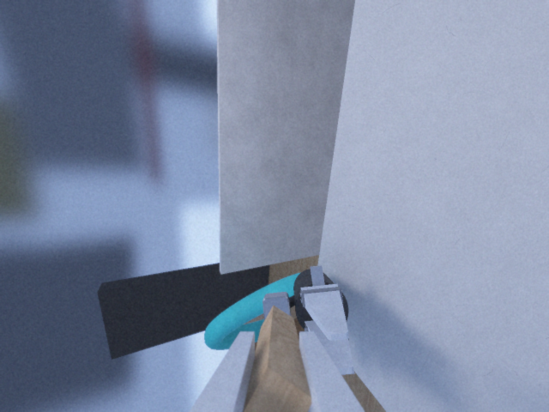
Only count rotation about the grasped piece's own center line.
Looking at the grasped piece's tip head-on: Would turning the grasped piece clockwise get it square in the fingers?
yes
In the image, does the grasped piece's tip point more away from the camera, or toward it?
away
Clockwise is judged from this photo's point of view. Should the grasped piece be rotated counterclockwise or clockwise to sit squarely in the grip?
counterclockwise
